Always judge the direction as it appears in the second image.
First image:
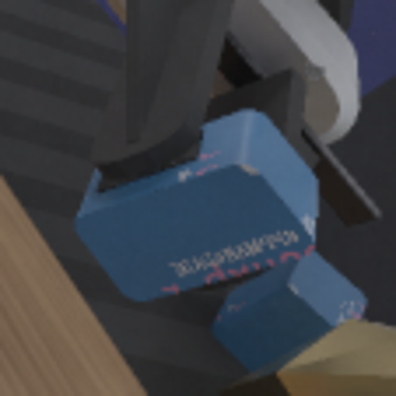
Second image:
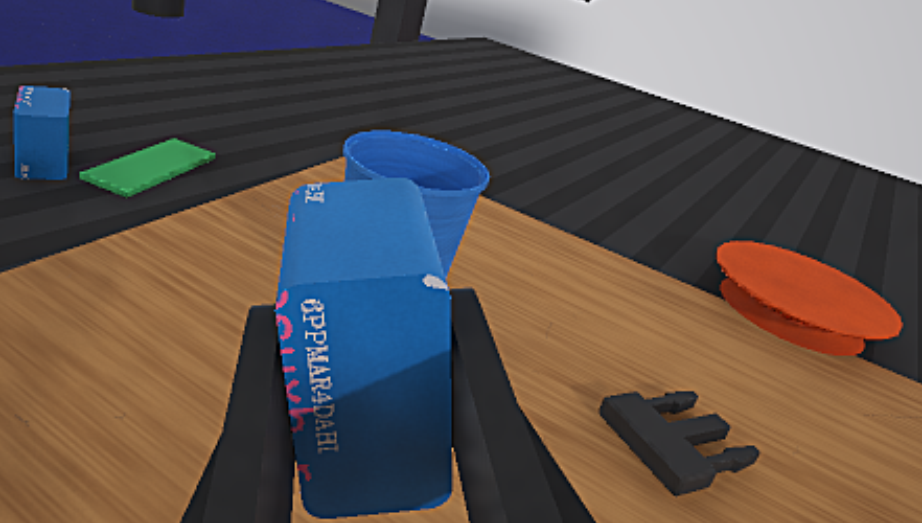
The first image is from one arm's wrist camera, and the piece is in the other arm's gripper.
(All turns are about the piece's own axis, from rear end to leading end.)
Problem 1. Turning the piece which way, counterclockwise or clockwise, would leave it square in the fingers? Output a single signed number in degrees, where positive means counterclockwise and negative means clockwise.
0
